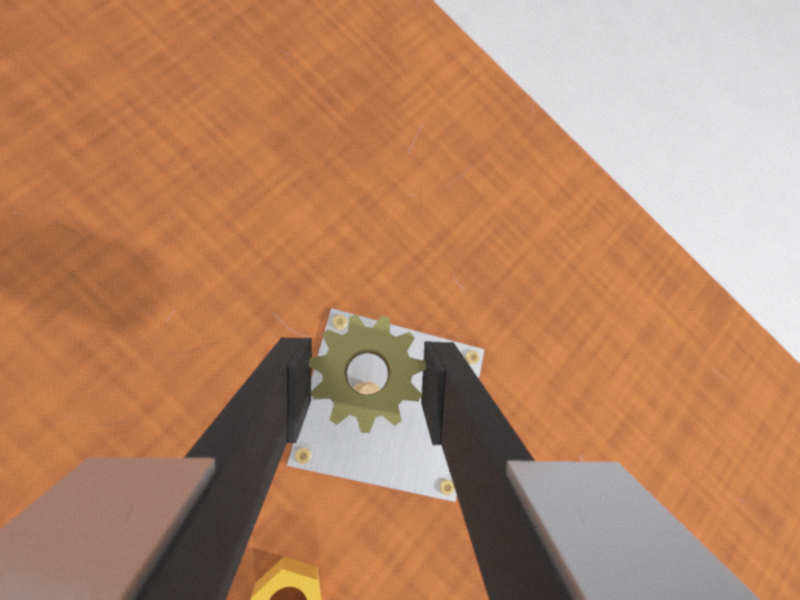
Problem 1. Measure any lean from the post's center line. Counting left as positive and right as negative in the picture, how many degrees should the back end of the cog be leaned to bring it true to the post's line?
-6.9°

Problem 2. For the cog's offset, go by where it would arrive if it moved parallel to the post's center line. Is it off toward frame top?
Yes

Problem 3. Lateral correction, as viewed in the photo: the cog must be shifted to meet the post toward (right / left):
Right

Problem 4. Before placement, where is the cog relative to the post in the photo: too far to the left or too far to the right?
It's too far to the left.

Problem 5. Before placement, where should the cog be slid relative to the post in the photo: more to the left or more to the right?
It should be slid more to the right.
